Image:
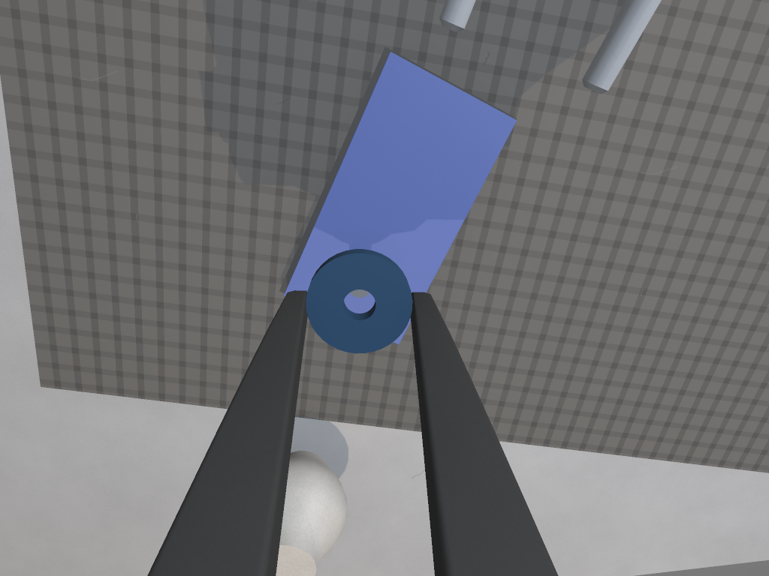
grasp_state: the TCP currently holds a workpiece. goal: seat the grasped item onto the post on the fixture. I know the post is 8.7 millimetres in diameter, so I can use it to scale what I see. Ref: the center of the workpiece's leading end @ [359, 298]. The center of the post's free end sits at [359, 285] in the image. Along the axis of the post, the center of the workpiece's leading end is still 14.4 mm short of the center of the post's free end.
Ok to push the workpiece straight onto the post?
Yes. It's lined up and straight, so push it straight on.
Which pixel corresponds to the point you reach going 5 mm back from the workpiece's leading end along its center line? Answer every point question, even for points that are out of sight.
[359, 304]
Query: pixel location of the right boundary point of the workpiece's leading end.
[410, 298]
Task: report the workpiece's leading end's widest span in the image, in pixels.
102 px
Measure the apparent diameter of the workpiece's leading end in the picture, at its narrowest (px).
96 px
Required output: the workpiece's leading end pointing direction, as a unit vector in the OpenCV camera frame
[-0.05, -0.30, 0.95]
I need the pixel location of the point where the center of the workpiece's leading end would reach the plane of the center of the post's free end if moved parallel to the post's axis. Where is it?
[359, 285]
